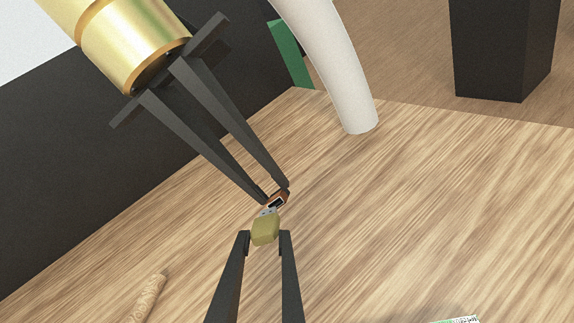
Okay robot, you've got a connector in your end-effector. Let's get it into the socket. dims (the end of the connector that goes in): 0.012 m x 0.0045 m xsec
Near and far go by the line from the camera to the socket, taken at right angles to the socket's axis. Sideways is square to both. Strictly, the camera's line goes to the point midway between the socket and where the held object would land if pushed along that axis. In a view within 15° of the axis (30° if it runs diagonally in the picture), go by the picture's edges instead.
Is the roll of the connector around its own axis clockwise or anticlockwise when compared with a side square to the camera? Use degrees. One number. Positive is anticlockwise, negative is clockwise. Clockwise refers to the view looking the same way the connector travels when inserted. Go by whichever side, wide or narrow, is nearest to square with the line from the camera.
31.4
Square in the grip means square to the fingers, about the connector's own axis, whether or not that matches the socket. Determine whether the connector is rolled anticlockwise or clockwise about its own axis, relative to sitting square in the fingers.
Anticlockwise
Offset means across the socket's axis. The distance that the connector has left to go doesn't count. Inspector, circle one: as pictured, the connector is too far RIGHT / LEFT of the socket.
Left
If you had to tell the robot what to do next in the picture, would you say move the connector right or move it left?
I'd say move it right.
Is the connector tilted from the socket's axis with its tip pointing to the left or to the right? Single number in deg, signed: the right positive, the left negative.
-8.4
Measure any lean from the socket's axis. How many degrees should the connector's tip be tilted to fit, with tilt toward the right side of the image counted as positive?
8.4°
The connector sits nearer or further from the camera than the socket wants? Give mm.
Further, 1.6 mm.
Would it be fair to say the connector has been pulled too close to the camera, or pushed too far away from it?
pushed
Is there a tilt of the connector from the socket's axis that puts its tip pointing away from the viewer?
No
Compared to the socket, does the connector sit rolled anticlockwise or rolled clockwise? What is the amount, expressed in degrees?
19.3° clockwise
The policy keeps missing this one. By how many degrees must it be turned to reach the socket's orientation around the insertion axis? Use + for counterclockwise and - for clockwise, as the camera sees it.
19.3°
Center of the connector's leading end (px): [269, 210]
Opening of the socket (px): [275, 204]
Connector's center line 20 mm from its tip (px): [265, 226]
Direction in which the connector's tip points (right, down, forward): [0.04, -0.35, 0.94]
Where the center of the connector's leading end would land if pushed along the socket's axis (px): [272, 204]
